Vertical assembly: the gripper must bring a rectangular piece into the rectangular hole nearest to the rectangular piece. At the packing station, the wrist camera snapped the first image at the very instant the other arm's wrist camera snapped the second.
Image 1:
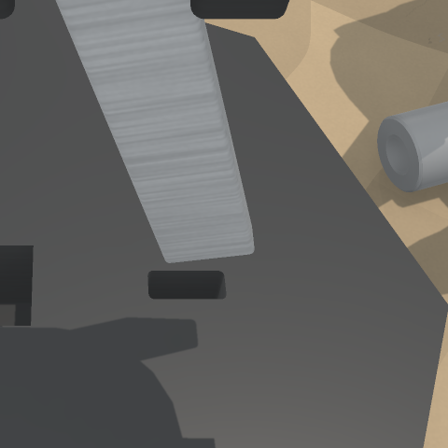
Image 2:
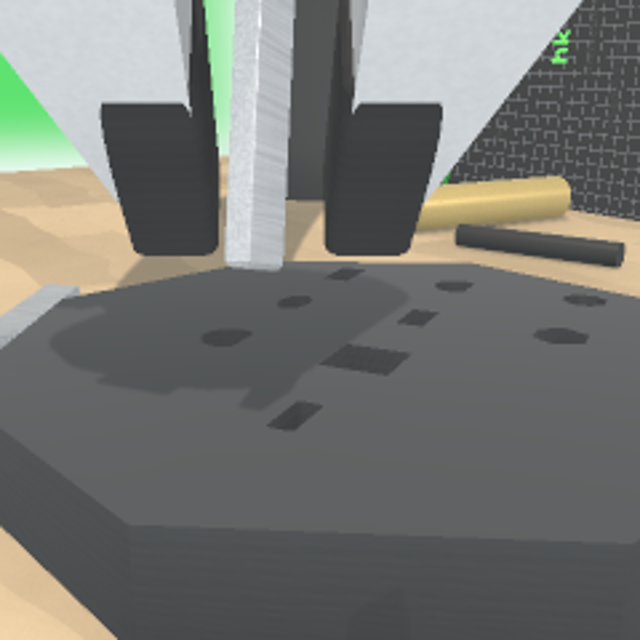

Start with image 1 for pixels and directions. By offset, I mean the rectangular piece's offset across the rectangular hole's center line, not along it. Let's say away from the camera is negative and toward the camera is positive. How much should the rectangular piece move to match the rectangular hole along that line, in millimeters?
-8.4 mm

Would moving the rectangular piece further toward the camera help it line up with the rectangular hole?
No

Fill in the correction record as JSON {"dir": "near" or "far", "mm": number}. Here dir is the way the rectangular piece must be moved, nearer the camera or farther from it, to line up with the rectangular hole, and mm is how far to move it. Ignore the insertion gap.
{"dir": "far", "mm": 8.4}

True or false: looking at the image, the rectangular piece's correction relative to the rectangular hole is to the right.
False

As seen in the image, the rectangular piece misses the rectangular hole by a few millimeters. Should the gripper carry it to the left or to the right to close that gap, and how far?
To the left, 2.2 mm

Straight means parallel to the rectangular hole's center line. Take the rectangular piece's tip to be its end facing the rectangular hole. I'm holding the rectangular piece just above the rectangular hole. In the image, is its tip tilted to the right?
Yes

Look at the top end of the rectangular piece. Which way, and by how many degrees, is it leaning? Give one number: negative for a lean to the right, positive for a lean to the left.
+14°

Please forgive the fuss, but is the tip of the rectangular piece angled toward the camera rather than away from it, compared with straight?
No

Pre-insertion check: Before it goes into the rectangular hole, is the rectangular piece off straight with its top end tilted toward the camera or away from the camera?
Its top end is tilted 9° toward the camera.

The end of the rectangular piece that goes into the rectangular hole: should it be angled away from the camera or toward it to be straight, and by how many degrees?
Toward the camera, 9°
